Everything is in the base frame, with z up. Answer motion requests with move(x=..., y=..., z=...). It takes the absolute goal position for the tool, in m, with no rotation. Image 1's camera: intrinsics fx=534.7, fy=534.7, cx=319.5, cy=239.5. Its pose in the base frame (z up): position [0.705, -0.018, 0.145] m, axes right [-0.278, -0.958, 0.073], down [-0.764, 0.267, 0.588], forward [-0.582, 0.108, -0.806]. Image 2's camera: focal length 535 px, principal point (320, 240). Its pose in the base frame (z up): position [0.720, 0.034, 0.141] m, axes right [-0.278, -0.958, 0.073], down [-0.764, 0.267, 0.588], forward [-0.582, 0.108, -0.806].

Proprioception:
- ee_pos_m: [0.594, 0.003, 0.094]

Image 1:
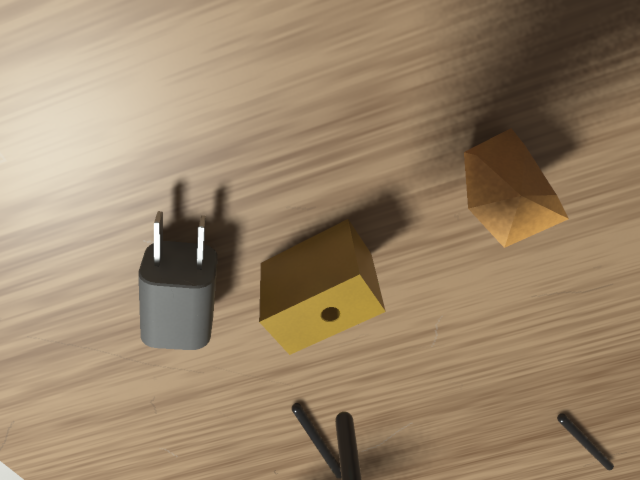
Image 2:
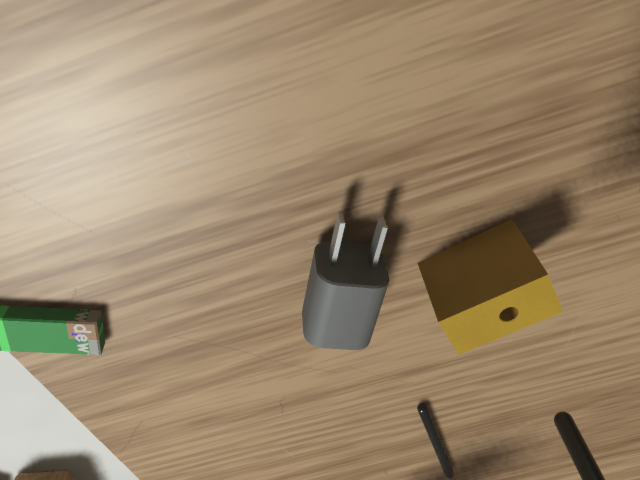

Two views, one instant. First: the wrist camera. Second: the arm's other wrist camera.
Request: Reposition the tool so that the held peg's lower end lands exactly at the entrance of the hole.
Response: move(x=0.594, y=0.003, z=0.059)
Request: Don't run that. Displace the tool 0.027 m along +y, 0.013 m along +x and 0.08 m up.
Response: move(x=0.607, y=0.030, z=0.174)
